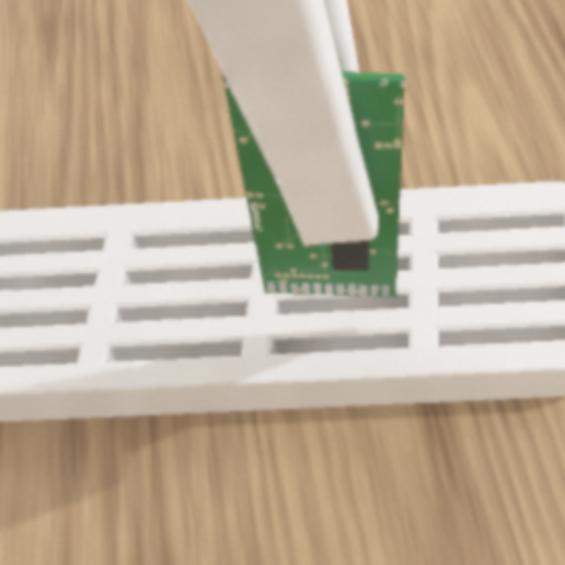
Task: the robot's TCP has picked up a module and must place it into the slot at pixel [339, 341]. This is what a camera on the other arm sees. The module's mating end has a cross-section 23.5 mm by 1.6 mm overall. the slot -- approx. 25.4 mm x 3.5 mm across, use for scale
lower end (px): (331, 292)
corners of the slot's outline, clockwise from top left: (271, 336), (408, 330), (407, 346), (270, 352)
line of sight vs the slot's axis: 35°
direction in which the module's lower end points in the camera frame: [-0.08, 0.45, 0.89]
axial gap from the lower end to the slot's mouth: 9 mm
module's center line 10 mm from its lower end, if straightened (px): (321, 256)
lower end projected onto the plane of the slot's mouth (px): (339, 321)
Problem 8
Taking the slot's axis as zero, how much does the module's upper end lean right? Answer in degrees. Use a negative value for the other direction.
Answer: 6
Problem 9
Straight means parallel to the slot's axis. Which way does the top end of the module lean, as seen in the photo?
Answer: Right
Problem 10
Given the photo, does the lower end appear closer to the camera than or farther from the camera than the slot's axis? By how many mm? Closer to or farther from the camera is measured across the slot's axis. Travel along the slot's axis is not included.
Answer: 5 mm farther
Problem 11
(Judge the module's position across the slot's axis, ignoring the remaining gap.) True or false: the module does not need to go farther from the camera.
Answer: True
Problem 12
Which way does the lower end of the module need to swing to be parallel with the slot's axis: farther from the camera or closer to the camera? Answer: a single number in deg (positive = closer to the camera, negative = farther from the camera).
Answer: 7
